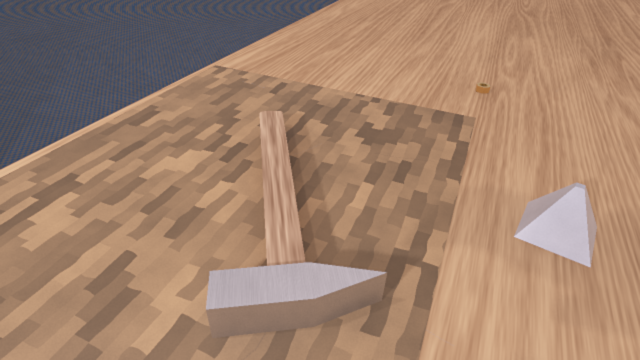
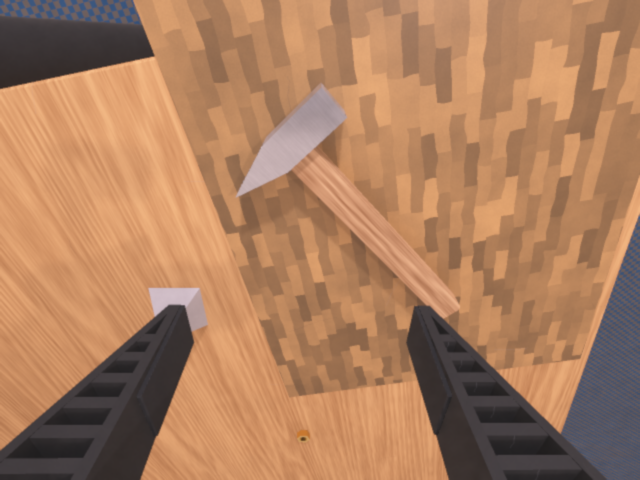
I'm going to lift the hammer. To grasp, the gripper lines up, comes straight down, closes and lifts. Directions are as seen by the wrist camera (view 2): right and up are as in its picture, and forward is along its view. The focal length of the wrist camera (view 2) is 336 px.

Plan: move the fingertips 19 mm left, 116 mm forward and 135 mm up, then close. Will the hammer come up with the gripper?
No

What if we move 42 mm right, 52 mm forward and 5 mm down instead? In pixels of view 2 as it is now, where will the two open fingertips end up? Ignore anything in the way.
(322, 305) and (468, 306)

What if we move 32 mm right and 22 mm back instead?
(282, 346) and (557, 346)

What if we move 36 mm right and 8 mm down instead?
(304, 348) and (522, 348)

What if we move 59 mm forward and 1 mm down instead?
(236, 296) and (378, 296)
